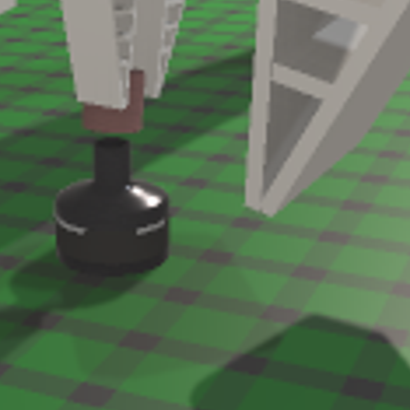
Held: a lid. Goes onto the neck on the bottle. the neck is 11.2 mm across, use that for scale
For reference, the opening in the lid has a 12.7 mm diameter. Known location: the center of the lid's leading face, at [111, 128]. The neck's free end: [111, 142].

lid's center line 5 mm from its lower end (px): [112, 111]
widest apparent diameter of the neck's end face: 39 px
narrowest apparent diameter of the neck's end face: 12 px
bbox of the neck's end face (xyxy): [92, 136, 130, 148]
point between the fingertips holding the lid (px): [119, 98]
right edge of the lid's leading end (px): [141, 130]
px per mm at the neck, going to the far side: 1.1
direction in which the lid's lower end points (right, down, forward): [-0.06, 0.97, 0.22]
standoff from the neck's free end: 4 mm
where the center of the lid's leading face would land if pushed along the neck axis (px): [111, 142]
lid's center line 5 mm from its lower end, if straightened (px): [111, 111]

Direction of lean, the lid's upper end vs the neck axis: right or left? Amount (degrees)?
4° right

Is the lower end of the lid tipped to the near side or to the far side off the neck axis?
near side

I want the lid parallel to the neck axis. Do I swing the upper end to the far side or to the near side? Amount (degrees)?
8° to the near side

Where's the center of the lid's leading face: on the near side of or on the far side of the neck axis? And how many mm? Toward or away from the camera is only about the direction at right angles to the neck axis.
Unclear from this view: somewhere between 10 mm to the near side and 4 mm to the far side. I'd look again from closer, or from another side.
